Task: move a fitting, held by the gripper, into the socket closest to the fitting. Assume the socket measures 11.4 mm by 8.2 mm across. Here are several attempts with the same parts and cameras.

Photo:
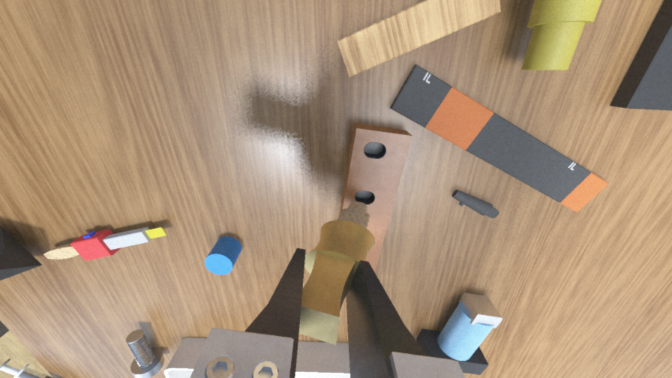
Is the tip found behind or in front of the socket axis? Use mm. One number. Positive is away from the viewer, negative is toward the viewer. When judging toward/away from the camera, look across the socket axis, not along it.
1.0
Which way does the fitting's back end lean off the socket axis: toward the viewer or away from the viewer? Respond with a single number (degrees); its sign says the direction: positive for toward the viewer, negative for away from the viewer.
5
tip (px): (358, 207)
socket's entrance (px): (364, 197)
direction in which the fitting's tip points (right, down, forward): [0.26, -0.42, 0.87]
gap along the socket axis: 7.6 mm

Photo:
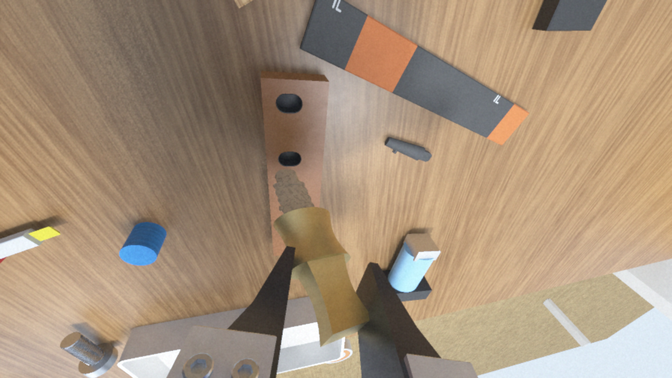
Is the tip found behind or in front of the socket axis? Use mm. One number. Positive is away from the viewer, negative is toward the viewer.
2.5
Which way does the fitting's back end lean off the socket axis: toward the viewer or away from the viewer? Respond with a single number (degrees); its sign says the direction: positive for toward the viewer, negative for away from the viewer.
-12
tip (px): (285, 174)
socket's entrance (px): (289, 159)
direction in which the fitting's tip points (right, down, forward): [-0.38, -0.72, 0.58]
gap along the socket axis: 10.2 mm

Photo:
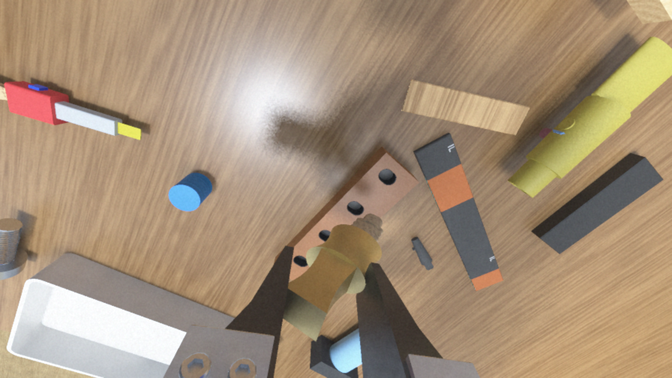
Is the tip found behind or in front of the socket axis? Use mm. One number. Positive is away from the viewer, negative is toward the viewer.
-3.2
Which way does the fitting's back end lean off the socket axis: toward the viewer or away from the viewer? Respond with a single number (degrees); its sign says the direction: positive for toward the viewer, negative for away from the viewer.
17
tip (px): (373, 220)
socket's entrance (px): (355, 208)
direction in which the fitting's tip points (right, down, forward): [0.43, -0.28, 0.86]
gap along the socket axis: 22.5 mm

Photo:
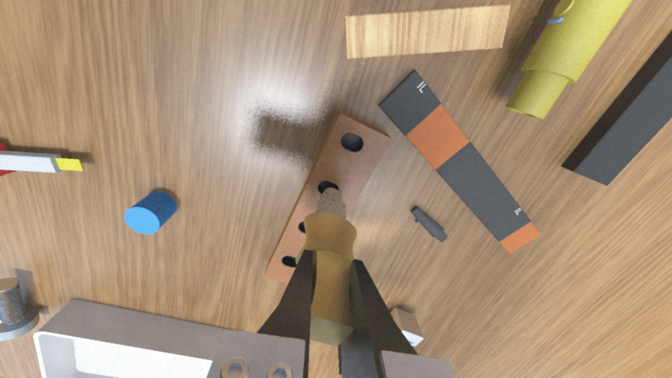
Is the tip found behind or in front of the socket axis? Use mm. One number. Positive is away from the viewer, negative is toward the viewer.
2.4
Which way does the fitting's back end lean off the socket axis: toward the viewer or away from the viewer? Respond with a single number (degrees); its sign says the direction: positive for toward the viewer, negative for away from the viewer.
-6
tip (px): (333, 194)
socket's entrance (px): (328, 189)
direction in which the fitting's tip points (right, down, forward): [0.03, -0.55, 0.84]
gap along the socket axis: 1.6 mm
